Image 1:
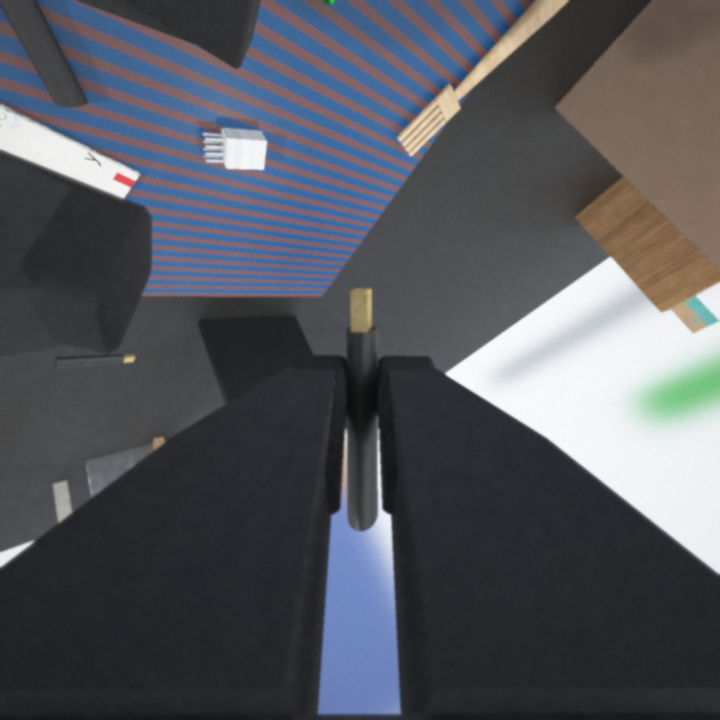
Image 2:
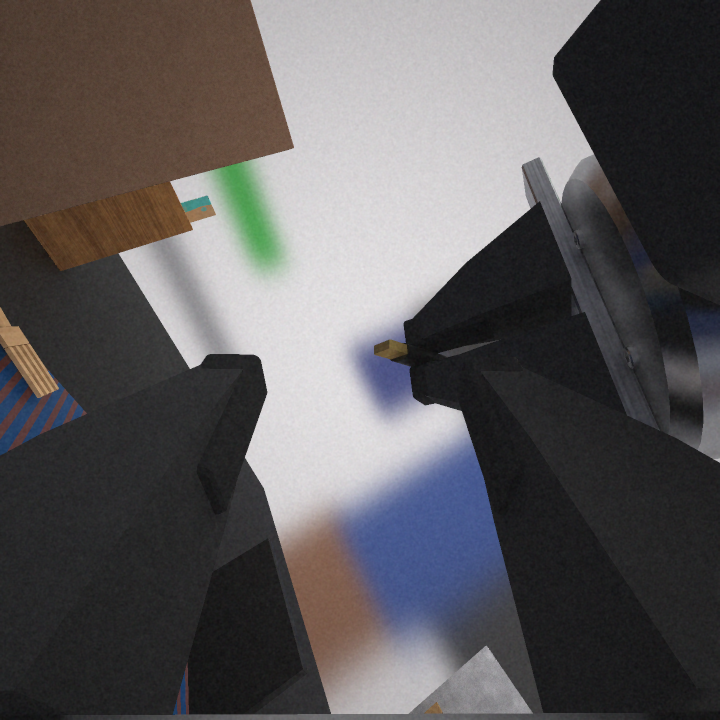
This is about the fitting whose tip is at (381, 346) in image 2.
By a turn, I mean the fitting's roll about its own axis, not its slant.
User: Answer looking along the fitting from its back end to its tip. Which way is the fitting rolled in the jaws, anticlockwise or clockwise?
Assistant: Anticlockwise
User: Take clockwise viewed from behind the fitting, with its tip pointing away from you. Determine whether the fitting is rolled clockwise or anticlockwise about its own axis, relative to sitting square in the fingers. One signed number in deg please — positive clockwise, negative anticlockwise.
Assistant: -7
